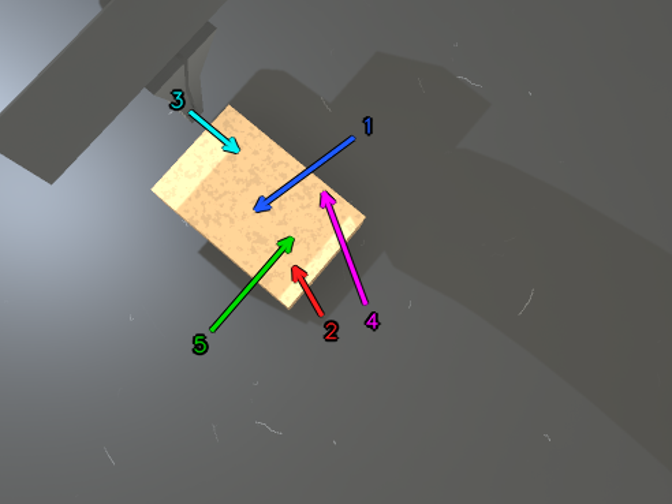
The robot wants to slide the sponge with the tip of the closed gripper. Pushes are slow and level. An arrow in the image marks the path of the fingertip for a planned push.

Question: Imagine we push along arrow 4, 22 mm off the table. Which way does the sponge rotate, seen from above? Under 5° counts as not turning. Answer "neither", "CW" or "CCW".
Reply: CCW
